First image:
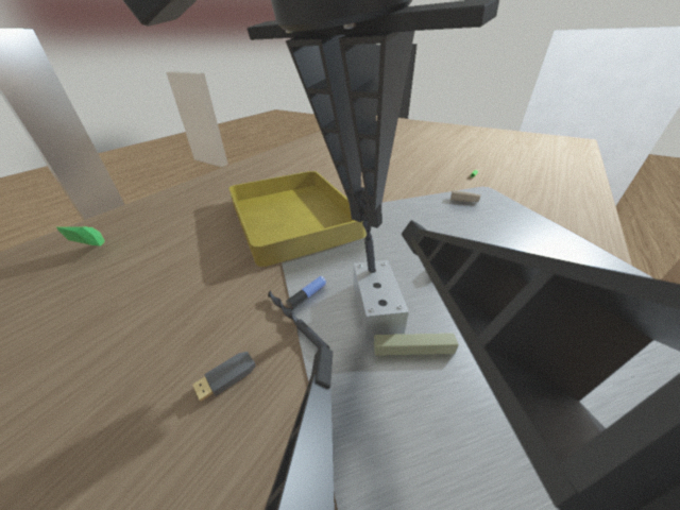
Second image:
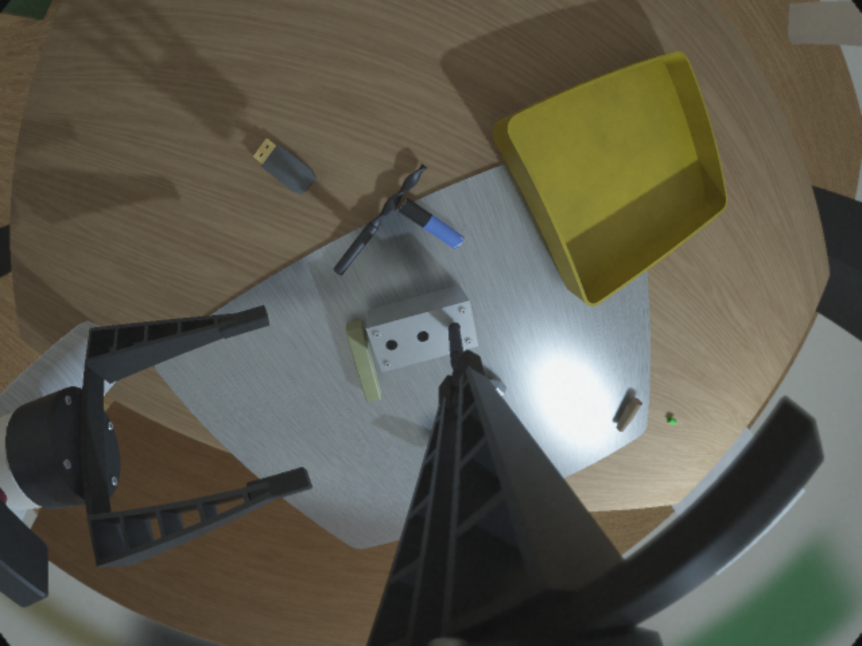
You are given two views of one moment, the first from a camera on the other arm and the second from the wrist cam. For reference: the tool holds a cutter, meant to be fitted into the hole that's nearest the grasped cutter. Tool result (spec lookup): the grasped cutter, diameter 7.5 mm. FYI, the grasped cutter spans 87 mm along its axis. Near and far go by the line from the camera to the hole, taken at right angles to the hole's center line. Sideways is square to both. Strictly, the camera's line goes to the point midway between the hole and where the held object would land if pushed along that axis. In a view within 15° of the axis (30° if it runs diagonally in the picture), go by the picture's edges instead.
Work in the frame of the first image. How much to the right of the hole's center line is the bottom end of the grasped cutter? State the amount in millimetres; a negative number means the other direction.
-0.5
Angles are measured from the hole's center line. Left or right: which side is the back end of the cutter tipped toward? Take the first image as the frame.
Left
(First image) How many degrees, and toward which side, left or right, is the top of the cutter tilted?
6 degrees, left
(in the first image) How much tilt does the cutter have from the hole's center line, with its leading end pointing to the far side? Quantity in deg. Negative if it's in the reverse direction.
10
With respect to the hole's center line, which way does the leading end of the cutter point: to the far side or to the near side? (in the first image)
far side
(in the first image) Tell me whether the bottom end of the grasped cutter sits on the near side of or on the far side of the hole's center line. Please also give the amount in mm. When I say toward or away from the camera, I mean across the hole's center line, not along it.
near side, 0.8 mm
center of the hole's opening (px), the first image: (372, 270)
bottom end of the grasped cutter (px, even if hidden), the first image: (371, 269)
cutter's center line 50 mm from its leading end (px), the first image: (367, 228)
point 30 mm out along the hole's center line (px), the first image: (374, 243)
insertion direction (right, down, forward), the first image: [0.02, 0.80, 0.61]
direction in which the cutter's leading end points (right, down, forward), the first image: [0.15, 0.69, 0.71]
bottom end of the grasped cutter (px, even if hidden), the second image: (454, 328)
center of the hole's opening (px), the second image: (454, 327)
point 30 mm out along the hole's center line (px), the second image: (465, 352)
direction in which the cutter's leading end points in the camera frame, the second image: [0.02, -0.34, 0.94]
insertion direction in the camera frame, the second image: [-0.14, -0.44, 0.89]
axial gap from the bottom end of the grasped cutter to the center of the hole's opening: 1.8 mm
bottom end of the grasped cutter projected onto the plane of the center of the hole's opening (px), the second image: (453, 327)
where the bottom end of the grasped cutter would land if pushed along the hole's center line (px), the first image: (371, 270)
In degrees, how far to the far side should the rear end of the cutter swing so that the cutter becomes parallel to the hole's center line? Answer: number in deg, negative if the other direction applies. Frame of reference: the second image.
10
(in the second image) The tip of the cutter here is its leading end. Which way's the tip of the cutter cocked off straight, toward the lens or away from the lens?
Away
